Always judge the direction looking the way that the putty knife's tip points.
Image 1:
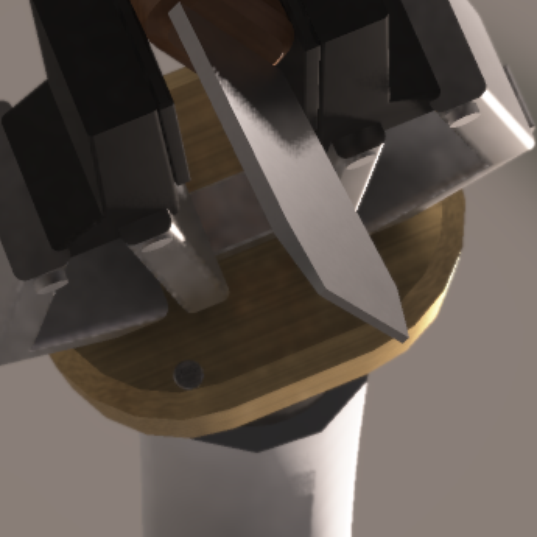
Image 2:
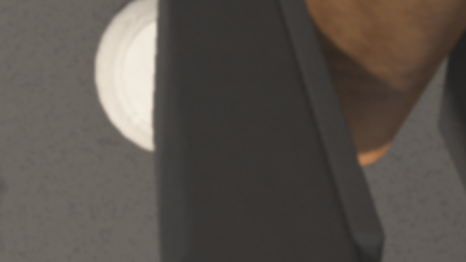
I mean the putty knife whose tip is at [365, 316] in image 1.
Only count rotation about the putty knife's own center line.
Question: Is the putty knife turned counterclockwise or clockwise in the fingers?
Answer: clockwise
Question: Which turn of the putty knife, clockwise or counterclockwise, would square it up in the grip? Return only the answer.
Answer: counterclockwise
